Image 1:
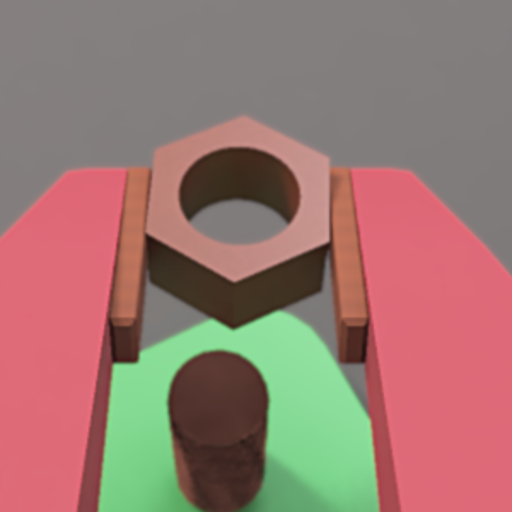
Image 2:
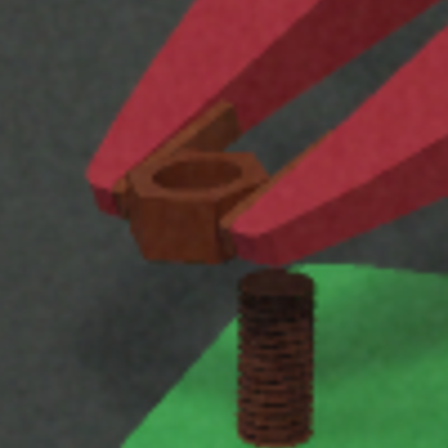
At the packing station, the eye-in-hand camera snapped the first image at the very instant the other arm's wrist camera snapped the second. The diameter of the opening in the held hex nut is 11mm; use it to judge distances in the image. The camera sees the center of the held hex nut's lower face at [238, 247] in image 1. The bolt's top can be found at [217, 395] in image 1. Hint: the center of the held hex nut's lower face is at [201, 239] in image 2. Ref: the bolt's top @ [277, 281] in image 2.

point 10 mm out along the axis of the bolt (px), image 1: [216, 350]
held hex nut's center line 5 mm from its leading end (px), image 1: [238, 216]
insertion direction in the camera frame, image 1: [0.00, 0.58, 0.82]
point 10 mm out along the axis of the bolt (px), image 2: [278, 206]
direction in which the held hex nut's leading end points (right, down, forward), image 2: [0.12, 0.91, 0.40]
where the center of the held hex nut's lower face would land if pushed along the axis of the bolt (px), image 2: [201, 299]
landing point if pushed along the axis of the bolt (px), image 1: [238, 286]
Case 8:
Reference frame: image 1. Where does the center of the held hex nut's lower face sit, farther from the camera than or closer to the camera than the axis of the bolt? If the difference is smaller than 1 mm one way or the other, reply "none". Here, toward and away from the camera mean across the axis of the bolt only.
farther
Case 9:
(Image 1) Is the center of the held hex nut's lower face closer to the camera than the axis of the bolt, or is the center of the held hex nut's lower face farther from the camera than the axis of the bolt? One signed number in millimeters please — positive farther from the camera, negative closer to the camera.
11
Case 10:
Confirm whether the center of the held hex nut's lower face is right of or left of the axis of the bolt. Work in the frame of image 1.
right
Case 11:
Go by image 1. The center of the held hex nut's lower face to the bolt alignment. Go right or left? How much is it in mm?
2 mm left
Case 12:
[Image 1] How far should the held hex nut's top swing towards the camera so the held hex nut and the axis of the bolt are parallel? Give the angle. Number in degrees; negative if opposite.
5
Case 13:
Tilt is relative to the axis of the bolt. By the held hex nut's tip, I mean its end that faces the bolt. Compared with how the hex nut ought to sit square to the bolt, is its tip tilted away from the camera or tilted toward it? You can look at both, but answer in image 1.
Toward it
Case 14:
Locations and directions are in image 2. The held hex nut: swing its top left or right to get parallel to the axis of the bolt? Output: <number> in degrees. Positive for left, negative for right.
-4
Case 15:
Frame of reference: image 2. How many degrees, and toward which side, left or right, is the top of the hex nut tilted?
4 degrees, left
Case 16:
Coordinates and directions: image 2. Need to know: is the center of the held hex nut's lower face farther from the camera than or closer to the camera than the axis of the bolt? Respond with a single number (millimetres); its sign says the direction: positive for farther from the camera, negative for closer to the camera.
-7
